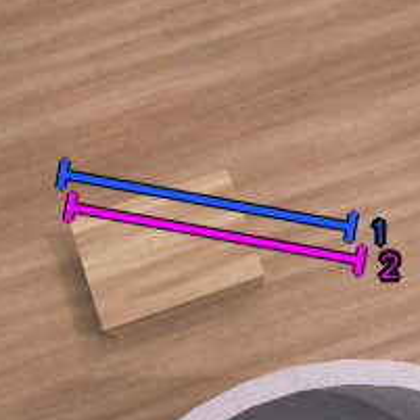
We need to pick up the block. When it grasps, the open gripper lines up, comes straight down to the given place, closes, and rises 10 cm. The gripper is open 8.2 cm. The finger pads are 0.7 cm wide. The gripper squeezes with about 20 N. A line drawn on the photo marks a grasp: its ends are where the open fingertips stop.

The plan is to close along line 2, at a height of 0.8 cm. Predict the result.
It slips out as the fingers close.
